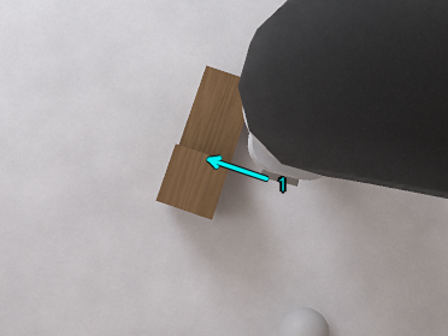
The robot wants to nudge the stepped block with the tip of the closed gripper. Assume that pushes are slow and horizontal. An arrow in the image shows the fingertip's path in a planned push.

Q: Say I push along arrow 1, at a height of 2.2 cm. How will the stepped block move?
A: It slides along with almost no turn.
